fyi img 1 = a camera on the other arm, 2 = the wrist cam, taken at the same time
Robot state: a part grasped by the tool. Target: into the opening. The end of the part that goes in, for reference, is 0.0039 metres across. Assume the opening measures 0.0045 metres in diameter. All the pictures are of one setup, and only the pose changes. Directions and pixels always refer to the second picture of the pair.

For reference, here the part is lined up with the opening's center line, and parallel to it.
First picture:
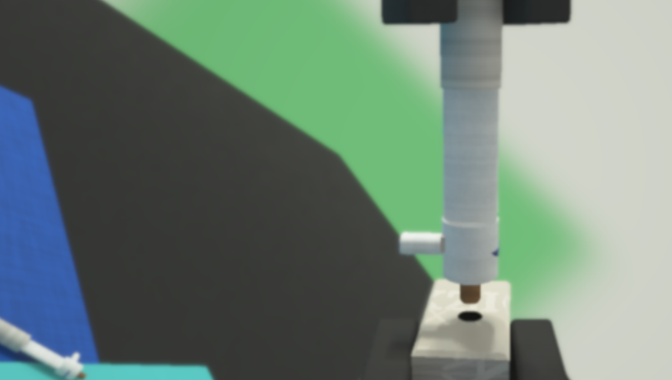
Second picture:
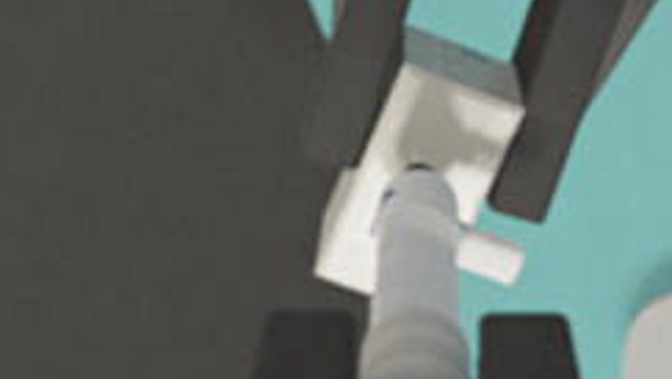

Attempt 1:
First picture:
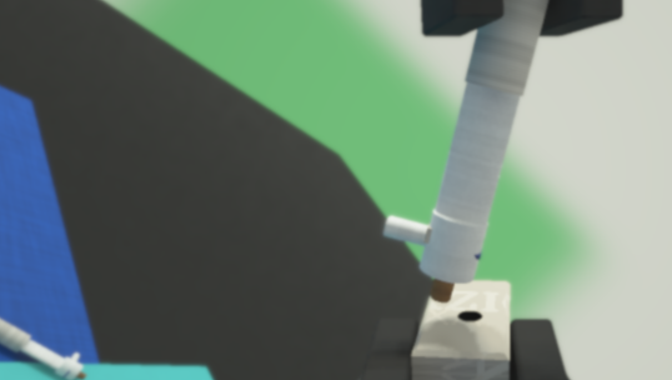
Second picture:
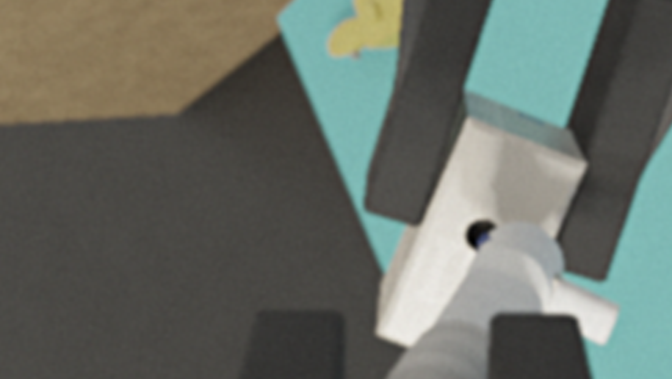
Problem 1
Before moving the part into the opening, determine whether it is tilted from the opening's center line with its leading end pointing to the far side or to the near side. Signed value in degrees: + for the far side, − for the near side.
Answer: 4
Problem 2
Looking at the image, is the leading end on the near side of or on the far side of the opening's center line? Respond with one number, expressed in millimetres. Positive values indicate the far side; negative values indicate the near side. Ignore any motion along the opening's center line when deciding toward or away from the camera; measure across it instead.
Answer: 1.5
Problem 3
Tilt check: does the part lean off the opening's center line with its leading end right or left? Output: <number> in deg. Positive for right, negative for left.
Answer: 14
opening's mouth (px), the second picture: (481, 235)

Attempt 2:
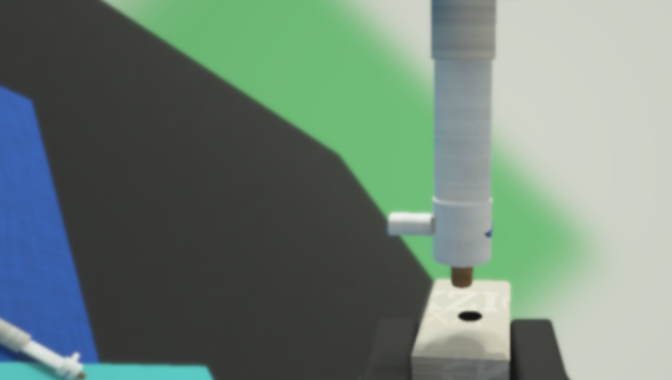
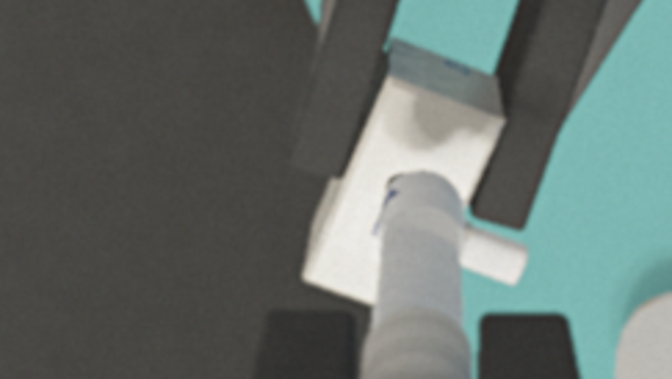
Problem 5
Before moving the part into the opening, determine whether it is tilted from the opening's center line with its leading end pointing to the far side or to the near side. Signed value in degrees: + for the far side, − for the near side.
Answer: 0
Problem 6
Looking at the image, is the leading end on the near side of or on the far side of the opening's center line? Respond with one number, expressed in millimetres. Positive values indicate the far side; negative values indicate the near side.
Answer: -3.4
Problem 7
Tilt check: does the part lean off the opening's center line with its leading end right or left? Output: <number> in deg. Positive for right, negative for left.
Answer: 0
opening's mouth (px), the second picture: (402, 188)
